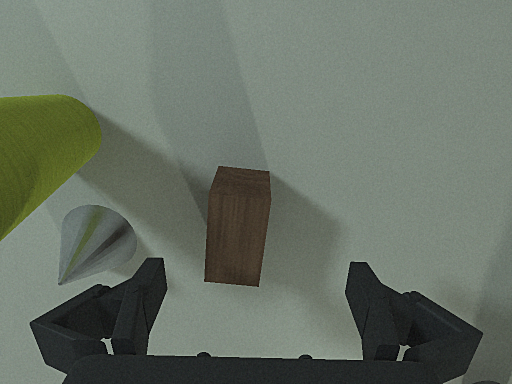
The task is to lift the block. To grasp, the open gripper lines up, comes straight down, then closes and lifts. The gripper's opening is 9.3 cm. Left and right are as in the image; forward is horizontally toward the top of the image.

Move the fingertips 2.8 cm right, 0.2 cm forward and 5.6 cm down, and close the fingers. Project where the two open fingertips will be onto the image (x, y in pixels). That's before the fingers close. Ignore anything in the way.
[229, 217] and [367, 220]

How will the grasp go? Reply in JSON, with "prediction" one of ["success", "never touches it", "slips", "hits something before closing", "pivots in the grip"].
{"prediction": "hits something before closing"}

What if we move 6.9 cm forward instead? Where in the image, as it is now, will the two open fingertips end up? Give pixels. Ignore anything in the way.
[145, 143] and [367, 147]

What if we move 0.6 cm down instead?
[168, 266] and [344, 269]

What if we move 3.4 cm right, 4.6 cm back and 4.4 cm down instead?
[239, 285] and [372, 288]

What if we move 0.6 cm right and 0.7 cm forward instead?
[176, 263] and [362, 267]

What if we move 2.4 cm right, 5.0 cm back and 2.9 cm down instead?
[222, 304] and [362, 307]

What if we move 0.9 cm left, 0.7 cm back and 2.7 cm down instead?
[164, 253] and [319, 256]

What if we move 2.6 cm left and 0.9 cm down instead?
[121, 262] and [293, 266]
